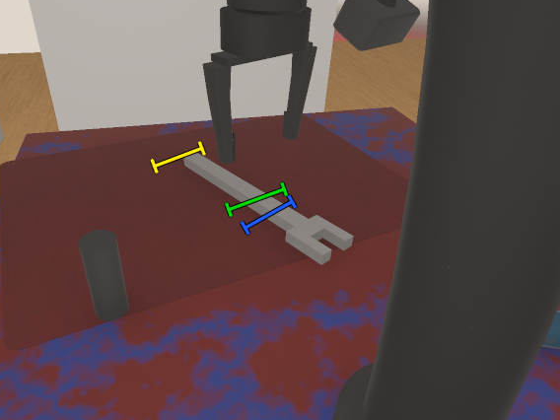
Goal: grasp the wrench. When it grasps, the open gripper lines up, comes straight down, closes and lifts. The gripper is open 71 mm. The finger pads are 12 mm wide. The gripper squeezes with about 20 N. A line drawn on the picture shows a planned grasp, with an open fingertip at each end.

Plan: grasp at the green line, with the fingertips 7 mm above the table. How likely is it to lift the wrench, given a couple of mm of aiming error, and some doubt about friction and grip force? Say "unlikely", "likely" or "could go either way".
likely
